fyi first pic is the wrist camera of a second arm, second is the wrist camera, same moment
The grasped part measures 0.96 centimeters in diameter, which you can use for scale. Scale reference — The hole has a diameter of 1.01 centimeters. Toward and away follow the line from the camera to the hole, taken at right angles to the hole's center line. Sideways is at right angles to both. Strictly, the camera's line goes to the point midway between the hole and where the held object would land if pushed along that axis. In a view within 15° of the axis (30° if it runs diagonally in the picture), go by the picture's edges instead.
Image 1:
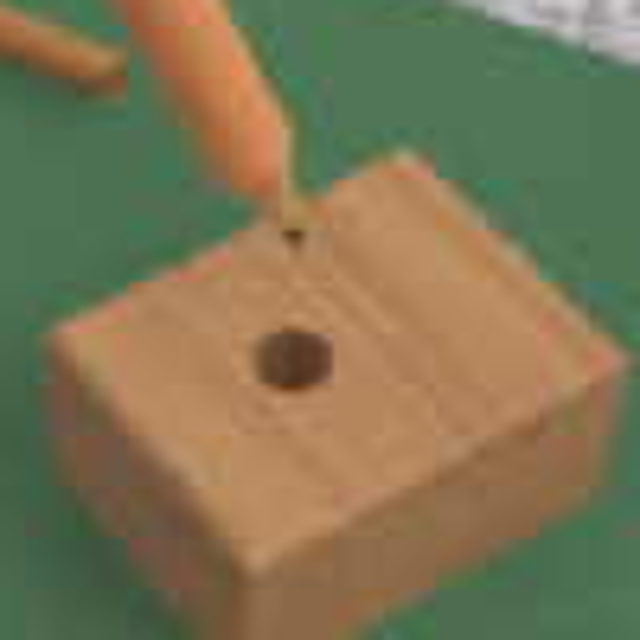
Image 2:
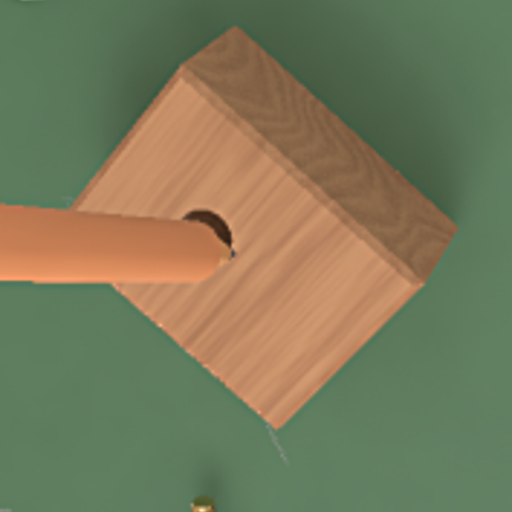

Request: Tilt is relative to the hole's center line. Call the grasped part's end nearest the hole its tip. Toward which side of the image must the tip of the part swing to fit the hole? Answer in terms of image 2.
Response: Left
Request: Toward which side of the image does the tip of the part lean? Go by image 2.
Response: Right
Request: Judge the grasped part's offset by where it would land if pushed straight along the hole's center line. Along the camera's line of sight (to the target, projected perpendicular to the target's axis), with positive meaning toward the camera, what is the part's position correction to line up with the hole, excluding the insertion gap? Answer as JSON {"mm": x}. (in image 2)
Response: {"mm": -7.3}
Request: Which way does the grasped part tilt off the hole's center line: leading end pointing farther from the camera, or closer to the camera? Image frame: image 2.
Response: farther
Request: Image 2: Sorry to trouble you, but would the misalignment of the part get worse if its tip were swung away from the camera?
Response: Yes
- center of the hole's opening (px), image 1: (291, 359)
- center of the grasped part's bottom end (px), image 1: (300, 243)
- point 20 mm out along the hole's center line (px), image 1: (299, 231)
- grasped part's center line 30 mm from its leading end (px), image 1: (191, 45)
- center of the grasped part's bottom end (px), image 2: (233, 253)
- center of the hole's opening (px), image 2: (205, 236)
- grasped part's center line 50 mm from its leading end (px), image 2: (69, 245)
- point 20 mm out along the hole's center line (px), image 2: (158, 283)
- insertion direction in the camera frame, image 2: [0.27, -0.42, 0.86]
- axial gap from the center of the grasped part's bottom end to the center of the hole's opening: 9.3 mm
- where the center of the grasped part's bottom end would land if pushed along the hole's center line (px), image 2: (253, 232)
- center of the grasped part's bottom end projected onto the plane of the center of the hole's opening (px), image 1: (296, 301)
